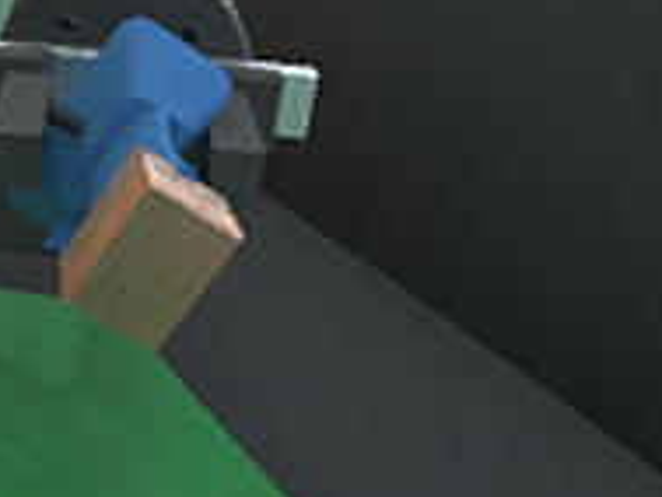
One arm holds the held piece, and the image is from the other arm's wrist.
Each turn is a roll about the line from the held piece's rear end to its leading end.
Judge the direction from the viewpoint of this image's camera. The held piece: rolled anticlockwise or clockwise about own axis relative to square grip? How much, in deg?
29° clockwise
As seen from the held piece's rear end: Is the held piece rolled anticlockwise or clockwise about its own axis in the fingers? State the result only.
Anticlockwise
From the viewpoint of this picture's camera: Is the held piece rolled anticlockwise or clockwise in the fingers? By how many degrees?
29° clockwise
